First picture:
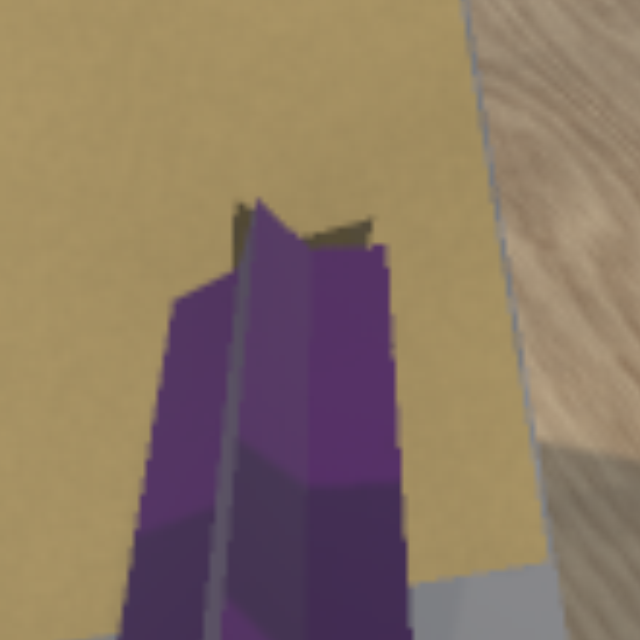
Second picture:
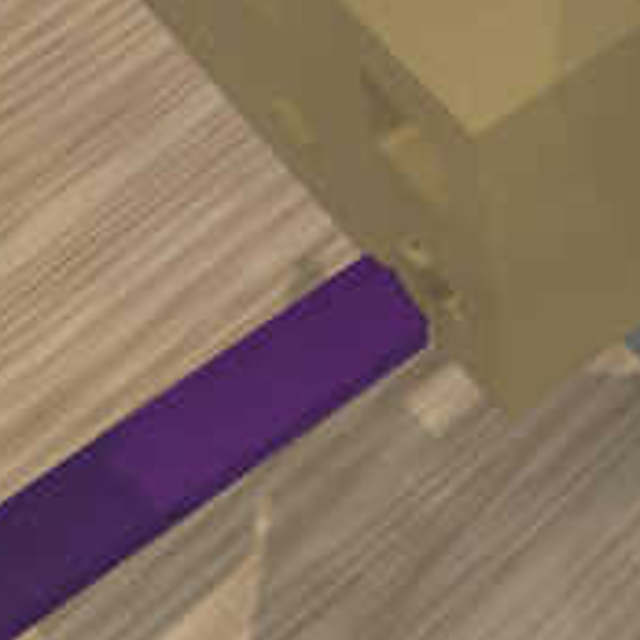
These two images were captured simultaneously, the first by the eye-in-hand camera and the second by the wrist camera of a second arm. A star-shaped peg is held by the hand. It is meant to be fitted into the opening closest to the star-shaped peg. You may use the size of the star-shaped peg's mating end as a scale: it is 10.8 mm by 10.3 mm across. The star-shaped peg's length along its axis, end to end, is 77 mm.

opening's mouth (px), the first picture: (291, 300)
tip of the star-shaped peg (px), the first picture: (289, 303)
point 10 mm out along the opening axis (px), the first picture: (292, 362)
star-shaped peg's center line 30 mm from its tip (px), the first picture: (278, 558)
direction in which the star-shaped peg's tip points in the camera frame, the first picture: [-0.02, -0.37, 0.93]
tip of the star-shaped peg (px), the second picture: (403, 296)
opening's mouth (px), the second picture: (433, 279)
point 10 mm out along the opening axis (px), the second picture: (349, 338)
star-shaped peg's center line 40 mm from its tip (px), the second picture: (40, 549)
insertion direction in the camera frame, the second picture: [0.78, -0.56, 0.27]
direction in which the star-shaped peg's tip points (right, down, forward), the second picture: [0.79, -0.56, 0.23]
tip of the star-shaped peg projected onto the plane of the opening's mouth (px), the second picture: (432, 275)
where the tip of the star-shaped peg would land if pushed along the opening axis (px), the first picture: (289, 283)
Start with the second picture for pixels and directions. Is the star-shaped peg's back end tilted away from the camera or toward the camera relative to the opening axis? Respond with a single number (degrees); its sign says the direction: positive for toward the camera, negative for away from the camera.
-2
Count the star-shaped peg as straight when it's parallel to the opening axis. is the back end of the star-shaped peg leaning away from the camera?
yes
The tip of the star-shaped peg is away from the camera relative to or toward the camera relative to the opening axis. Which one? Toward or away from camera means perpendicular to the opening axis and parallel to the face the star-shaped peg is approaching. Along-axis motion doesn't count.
toward
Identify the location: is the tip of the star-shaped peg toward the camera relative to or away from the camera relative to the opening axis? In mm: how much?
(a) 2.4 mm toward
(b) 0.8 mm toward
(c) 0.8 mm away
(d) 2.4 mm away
b
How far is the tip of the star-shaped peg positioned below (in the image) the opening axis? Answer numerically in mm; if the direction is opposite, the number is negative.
-0.4
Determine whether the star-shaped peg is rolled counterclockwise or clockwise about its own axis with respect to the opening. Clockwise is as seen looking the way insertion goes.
clockwise
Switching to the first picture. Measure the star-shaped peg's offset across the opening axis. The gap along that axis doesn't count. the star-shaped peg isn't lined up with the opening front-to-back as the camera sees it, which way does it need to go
back, away from the camera
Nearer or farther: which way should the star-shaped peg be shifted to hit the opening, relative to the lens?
Farther
